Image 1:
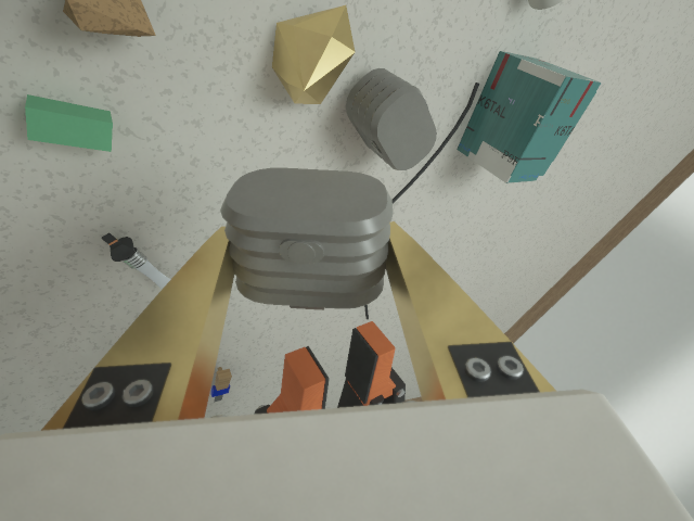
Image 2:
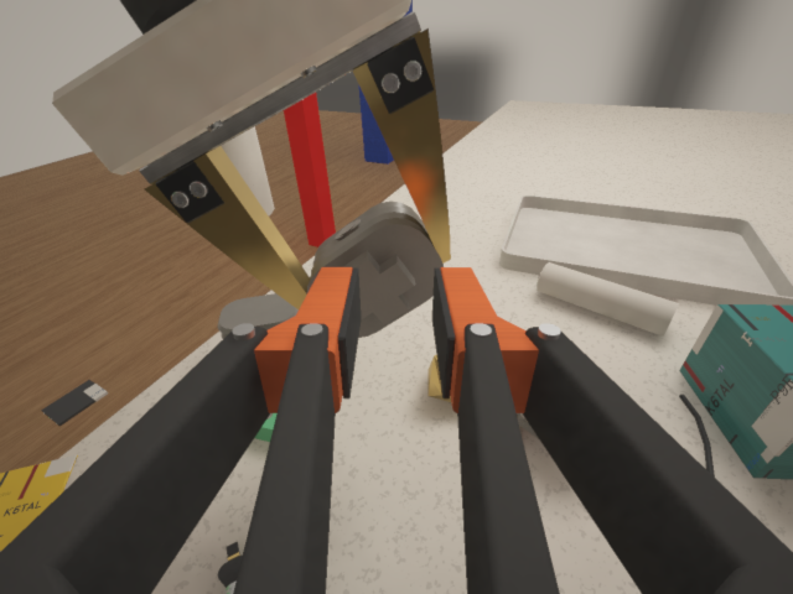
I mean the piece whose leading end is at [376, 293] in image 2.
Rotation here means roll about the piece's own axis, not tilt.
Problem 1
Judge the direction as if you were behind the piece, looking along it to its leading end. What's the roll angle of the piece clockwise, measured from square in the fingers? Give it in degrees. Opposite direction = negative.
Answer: +9

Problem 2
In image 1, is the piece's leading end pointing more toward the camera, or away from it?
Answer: Away

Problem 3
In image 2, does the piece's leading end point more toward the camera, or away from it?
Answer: Toward

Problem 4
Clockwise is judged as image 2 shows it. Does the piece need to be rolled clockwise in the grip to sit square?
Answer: Yes

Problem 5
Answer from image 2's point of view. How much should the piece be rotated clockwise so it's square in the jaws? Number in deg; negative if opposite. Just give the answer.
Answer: +9

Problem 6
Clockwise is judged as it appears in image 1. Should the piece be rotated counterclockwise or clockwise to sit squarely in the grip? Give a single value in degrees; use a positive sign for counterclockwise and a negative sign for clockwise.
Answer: +9
